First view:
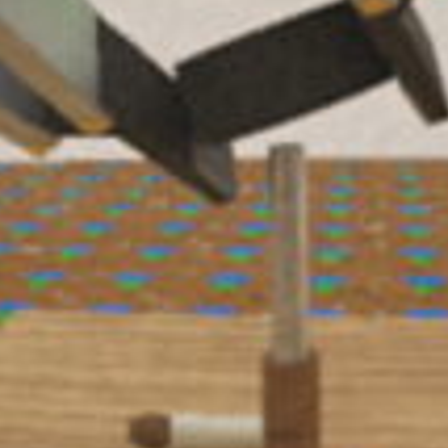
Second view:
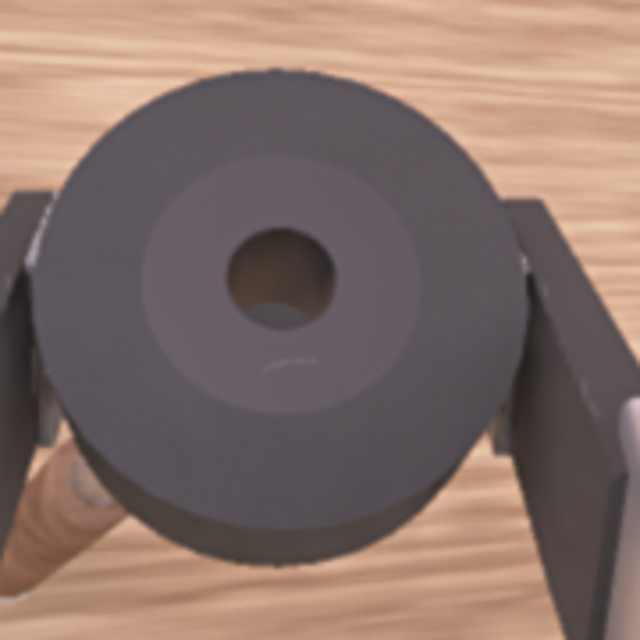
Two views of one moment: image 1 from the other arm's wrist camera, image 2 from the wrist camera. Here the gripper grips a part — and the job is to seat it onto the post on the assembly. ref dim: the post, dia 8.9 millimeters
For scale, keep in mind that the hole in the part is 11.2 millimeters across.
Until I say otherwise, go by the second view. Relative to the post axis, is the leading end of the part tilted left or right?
right

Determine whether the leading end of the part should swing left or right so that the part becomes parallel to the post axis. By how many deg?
20° left

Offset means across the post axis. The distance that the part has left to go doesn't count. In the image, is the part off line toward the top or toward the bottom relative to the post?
Toward the top
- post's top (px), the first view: (286, 145)
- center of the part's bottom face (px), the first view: (303, 109)
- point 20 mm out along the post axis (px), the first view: (283, 61)
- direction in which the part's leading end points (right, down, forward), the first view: [0.36, 0.92, 0.17]
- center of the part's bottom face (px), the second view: (272, 347)
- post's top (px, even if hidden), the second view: (213, 372)
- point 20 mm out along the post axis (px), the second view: (276, 314)
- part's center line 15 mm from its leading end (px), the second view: (278, 299)
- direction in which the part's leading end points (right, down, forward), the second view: [-0.04, 0.46, 0.89]
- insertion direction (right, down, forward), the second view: [-0.37, 0.44, 0.82]
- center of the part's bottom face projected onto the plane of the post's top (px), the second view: (246, 370)
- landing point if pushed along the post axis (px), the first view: (304, 145)
